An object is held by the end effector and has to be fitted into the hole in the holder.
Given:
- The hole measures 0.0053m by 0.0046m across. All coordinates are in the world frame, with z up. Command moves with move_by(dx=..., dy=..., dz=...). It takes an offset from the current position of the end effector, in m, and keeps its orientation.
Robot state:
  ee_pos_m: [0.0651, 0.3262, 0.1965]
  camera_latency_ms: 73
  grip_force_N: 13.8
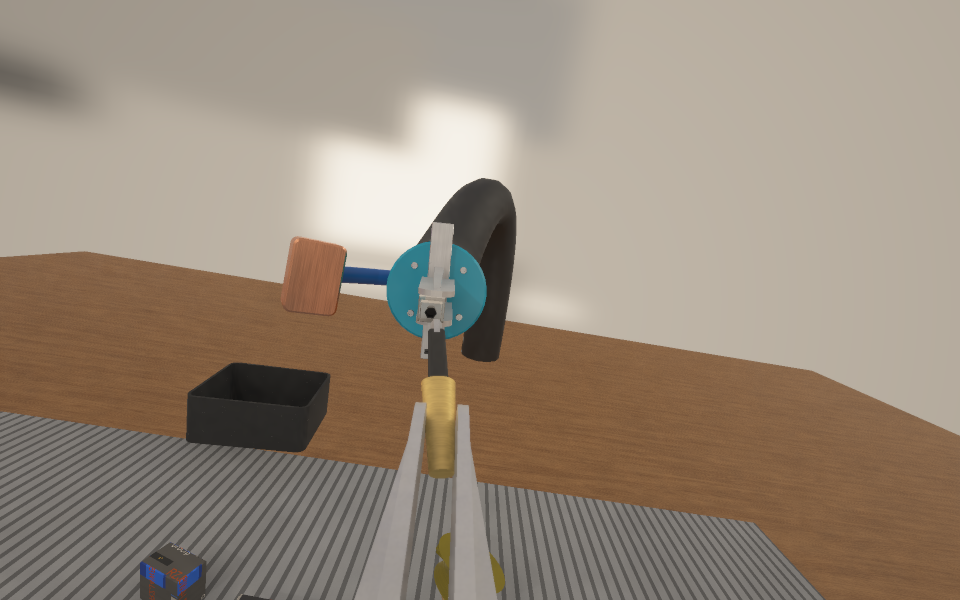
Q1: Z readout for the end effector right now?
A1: 0.1965
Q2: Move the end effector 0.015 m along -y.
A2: move_by(dx=0.0000, dy=-0.0150, dz=0.0000)
